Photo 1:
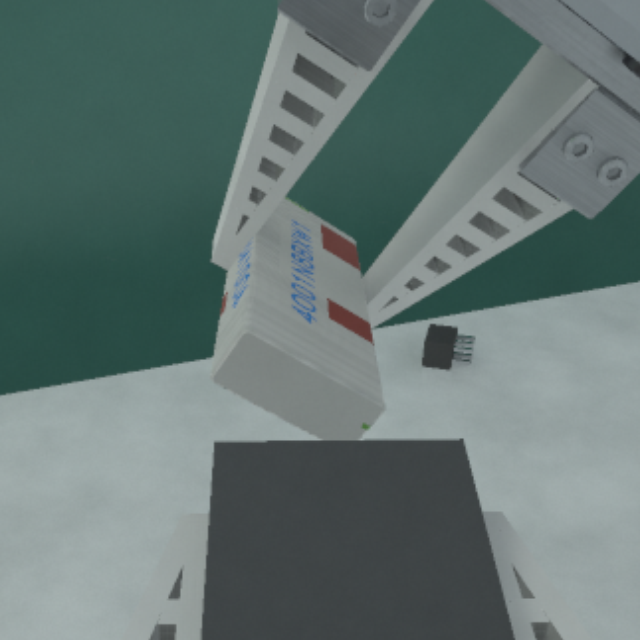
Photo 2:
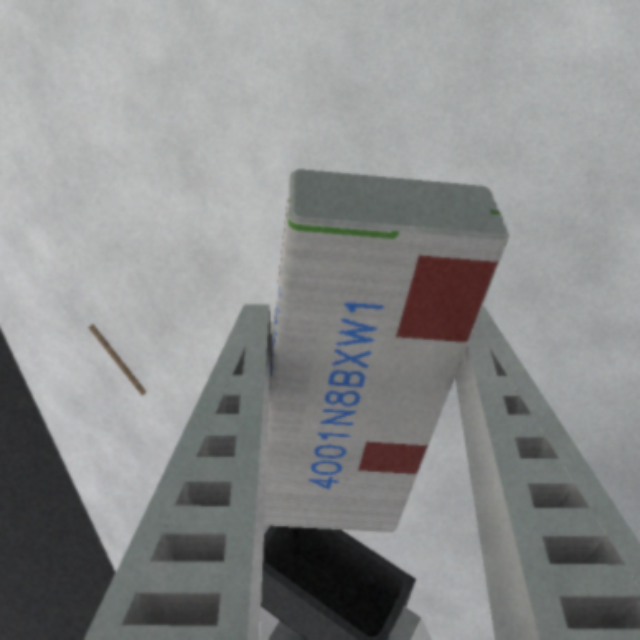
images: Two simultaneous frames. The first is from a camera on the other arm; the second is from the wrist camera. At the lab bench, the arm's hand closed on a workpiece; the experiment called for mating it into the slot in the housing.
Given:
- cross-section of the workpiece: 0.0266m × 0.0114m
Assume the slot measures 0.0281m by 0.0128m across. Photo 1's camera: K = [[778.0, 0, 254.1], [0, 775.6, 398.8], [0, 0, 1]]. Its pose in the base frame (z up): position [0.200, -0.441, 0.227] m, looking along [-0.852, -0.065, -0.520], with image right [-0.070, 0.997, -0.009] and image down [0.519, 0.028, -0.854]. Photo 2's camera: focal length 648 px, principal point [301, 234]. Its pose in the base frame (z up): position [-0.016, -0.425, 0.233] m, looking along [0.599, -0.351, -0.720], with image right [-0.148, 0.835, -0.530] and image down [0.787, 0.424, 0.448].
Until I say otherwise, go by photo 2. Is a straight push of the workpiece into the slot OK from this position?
Not yet. Swing the workpiece's rear end 6.0° left and 8.1° closer to the camera, pivoting on its tip. Turn it 32.9° clockwise, as seen from its rear end. Shift the workpiece 1.9 mm right and 5.3 mm closer to the camera. Then guide it straight in.

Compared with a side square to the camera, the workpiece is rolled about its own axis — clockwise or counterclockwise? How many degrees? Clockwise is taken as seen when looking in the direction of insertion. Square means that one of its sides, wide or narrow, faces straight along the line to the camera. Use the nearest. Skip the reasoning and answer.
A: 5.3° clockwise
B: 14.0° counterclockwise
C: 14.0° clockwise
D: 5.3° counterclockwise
B

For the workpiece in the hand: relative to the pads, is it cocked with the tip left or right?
Left
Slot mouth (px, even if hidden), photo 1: [335, 481]
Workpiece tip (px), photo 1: [298, 394]
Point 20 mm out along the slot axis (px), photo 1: [326, 381]
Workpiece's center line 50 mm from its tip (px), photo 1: [296, 265]
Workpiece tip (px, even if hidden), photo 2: [324, 501]
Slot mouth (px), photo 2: [331, 569]
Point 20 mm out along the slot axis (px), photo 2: [333, 533]
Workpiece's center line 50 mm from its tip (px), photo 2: [369, 313]
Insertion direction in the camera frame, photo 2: [0.01, 0.70, 0.71]
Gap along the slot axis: 21.2 mm
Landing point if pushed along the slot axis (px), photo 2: [323, 541]
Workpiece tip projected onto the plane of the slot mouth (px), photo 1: [303, 500]

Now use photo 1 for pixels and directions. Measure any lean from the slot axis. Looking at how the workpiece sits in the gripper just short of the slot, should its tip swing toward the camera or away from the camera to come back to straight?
Its tip should swing 10.1° away from the camera.
